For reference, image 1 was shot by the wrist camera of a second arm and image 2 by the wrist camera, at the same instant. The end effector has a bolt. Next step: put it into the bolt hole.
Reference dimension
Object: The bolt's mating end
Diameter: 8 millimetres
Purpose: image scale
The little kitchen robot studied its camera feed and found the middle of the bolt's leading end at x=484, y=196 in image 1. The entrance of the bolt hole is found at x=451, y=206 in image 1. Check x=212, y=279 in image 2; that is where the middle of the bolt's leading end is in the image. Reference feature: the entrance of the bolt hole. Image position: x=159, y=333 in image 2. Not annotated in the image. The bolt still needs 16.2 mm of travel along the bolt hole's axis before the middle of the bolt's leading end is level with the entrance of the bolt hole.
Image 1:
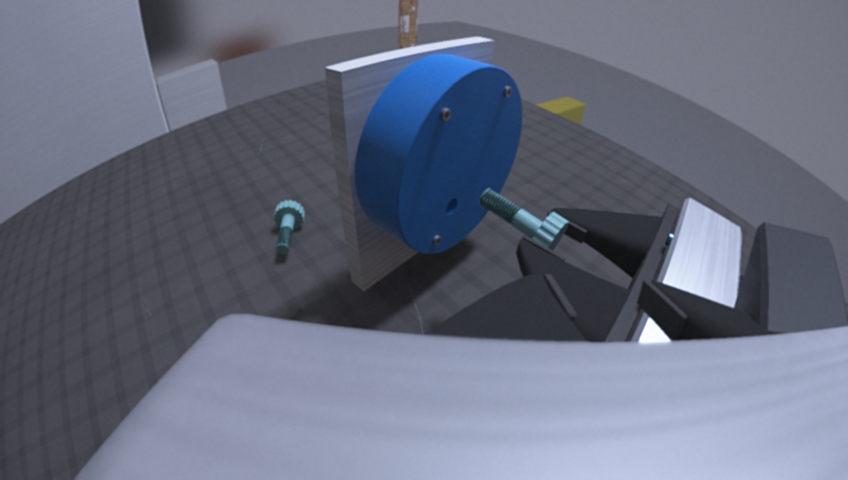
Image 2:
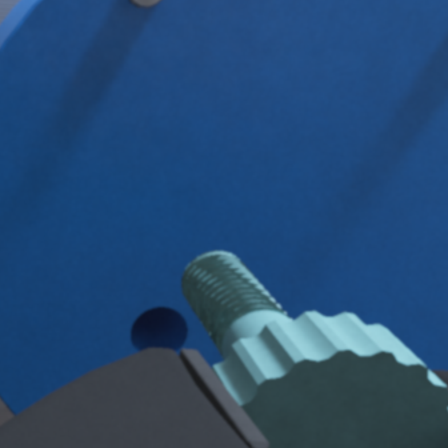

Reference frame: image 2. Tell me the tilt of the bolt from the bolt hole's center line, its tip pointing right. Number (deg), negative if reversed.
+1

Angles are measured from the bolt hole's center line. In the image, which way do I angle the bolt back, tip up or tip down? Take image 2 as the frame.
Tip down

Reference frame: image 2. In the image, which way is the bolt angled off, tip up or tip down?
Tip up

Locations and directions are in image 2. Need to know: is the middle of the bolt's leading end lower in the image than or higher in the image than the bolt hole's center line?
higher
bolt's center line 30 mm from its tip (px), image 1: x=545, y=236
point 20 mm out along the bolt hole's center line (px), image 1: x=487, y=226
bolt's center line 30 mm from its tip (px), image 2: x=314, y=418
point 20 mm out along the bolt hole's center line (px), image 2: x=202, y=394
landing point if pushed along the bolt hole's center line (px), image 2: x=174, y=242
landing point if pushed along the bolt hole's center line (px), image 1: x=453, y=180

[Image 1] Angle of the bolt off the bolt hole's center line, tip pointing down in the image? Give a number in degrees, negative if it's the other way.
-5

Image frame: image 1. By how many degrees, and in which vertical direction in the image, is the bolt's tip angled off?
5° up

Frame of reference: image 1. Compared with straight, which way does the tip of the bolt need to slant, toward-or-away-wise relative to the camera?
Away from the camera

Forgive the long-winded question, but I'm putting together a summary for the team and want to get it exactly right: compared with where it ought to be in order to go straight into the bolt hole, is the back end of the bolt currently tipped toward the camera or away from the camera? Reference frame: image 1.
Away
